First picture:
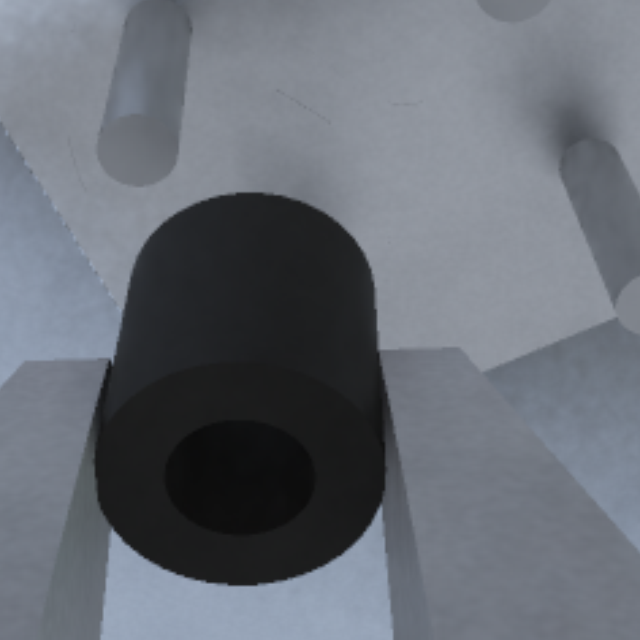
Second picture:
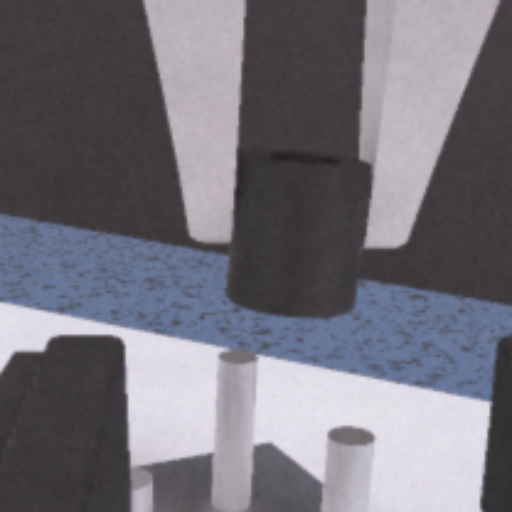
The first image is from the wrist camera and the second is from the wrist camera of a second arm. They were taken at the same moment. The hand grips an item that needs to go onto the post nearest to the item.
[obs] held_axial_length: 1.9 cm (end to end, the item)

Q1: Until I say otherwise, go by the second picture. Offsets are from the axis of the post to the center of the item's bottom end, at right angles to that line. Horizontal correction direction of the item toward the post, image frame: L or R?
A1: R

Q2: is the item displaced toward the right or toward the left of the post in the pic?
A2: toward the left

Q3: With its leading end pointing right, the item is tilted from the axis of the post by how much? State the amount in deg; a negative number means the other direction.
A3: -2

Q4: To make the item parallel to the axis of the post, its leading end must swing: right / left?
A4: Right

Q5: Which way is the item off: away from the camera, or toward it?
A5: away

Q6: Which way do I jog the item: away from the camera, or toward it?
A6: toward

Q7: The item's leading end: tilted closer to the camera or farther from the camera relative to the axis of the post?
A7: Closer

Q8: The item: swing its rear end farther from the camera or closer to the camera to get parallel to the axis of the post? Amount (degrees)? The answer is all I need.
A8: 3 deg closer
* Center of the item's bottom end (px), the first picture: (252, 295)
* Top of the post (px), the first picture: (137, 150)
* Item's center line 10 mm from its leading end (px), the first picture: (246, 385)
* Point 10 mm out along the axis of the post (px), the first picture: (127, 211)
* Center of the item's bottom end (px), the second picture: (290, 301)
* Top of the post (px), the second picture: (351, 435)
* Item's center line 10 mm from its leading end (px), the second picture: (297, 226)
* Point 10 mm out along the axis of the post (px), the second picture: (357, 366)
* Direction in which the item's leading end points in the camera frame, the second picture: [-0.08, 0.96, 0.28]
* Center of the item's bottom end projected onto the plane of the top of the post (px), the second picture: (281, 426)
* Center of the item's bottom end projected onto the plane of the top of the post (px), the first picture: (253, 176)
